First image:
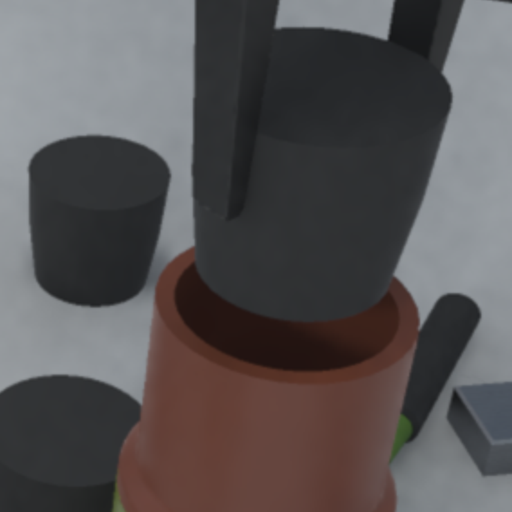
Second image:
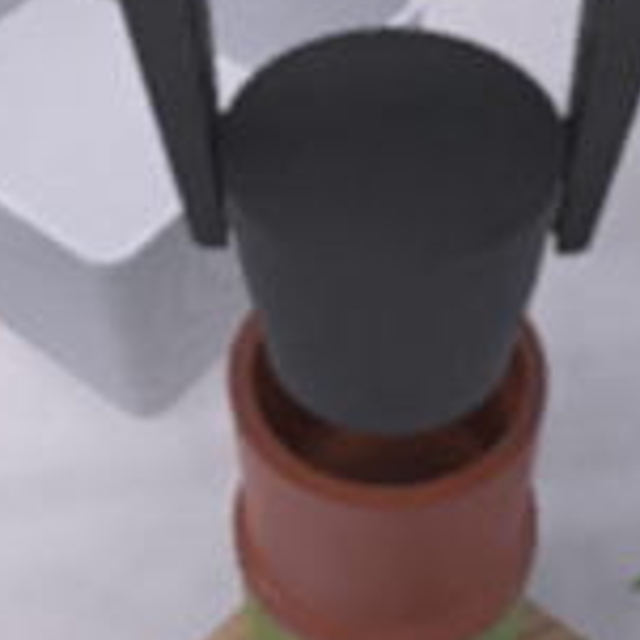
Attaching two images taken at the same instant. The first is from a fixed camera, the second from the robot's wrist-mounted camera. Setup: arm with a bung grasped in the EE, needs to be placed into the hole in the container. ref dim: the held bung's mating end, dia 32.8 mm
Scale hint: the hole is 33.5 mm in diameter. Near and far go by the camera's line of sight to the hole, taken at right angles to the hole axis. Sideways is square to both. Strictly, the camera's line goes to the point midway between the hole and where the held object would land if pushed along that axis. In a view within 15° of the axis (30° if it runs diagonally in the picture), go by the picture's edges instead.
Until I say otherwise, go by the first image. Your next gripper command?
It's lined up and straight, so push it straight in.
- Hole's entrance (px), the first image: (285, 304)
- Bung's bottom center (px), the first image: (291, 265)
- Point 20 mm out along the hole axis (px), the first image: (303, 195)
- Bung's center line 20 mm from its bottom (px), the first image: (310, 152)
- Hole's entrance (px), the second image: (388, 369)
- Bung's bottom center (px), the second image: (389, 332)
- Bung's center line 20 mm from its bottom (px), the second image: (391, 214)
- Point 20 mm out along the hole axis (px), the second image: (389, 261)
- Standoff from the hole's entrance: 7.2 mm
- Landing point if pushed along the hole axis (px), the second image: (388, 368)
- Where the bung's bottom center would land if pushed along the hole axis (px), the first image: (284, 303)
